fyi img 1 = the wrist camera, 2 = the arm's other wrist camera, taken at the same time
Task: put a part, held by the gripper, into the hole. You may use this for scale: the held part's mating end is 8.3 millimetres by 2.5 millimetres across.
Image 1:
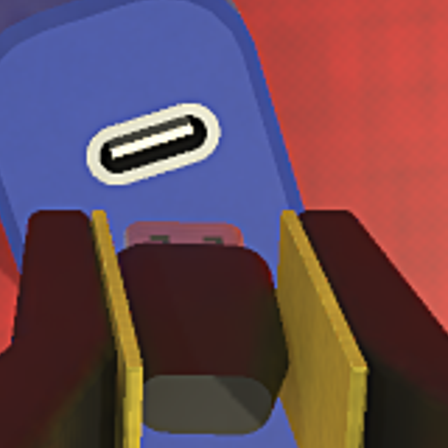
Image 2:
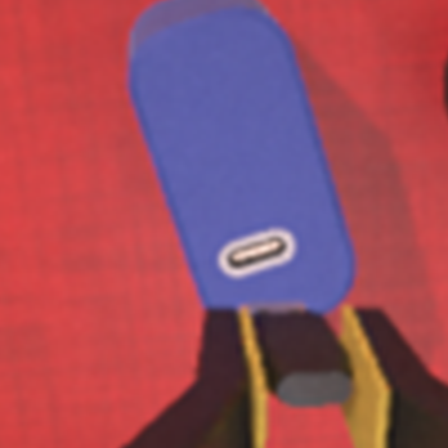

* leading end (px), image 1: (183, 237)
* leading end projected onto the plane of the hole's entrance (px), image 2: (258, 256)
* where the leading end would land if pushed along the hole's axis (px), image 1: (151, 137)
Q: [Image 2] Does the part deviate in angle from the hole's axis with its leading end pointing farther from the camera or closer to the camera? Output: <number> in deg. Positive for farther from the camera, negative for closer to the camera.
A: 0
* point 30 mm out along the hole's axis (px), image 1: (200, 290)
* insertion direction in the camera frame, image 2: [0.00, -0.32, 0.95]
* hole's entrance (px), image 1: (152, 144)
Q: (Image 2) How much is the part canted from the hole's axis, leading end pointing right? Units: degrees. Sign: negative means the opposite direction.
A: -4
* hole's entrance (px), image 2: (256, 252)
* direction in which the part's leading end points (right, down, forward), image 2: [-0.07, -0.30, 0.95]
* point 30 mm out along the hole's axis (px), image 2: (279, 331)
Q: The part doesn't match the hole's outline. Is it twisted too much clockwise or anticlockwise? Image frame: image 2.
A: clockwise
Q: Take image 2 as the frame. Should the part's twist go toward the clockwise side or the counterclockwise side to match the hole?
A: counterclockwise
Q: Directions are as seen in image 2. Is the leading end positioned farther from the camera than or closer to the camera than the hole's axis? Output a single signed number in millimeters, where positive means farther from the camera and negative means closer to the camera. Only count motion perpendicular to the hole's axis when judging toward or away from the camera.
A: +0.6
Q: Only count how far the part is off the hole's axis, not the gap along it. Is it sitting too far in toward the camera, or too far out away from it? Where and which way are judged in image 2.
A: Too far out away from it
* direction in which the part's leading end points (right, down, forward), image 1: [0.07, -0.35, 0.93]
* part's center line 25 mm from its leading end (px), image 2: (313, 387)
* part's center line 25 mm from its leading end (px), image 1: (202, 399)
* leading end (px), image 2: (273, 311)
